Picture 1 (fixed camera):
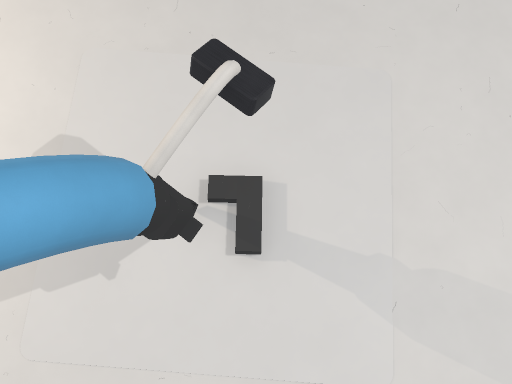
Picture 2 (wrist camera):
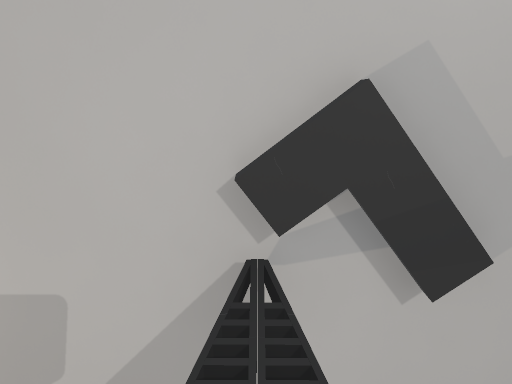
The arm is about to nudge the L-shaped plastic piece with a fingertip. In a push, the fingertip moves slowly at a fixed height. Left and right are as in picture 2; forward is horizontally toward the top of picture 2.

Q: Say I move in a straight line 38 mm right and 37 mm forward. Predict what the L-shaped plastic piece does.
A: It slides, and turns clockwise by about 15° (seen from above).
